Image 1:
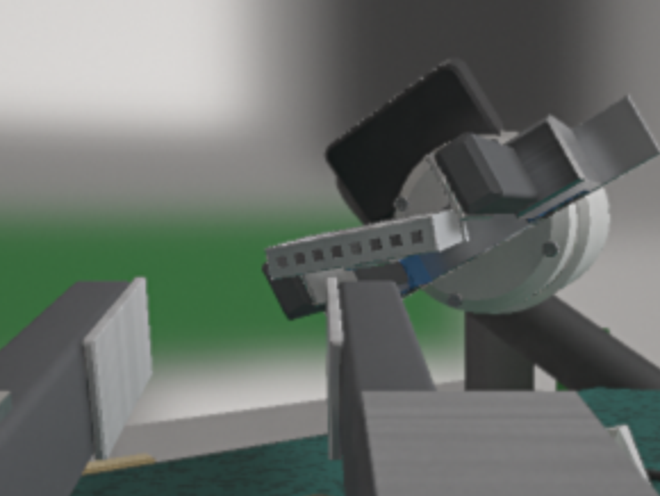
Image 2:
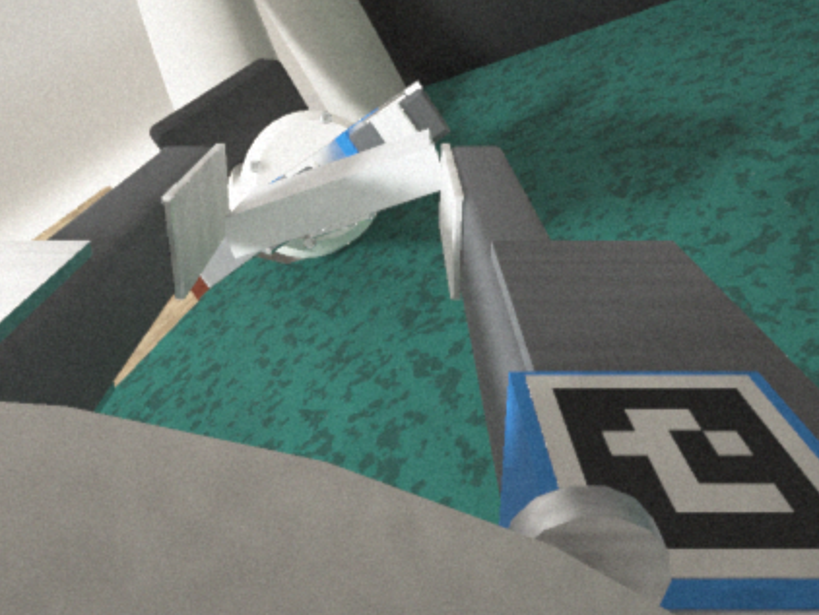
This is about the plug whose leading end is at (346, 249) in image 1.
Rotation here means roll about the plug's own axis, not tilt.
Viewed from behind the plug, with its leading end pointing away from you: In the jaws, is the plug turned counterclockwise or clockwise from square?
Counterclockwise
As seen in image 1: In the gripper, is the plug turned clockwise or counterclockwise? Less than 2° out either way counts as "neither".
Clockwise
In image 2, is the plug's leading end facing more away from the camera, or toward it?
Away
